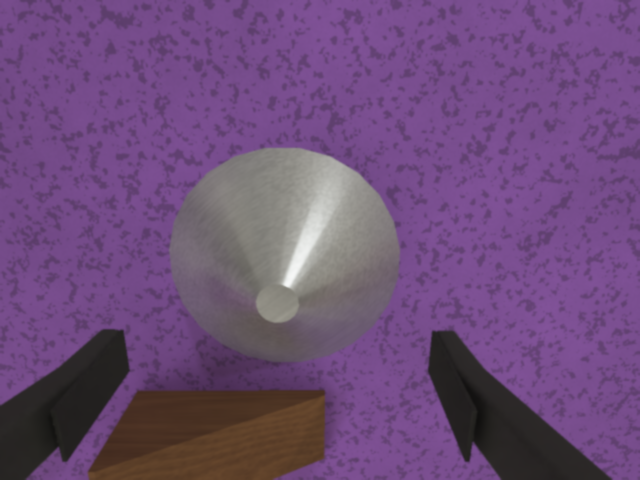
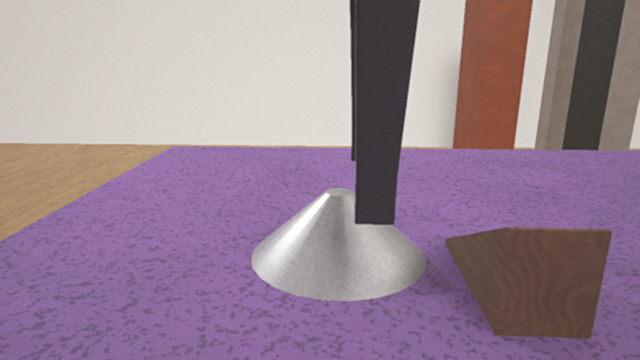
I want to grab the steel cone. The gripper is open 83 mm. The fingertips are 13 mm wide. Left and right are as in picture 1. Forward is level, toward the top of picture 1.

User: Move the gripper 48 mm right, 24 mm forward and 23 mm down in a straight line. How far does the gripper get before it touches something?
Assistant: About 33 mm
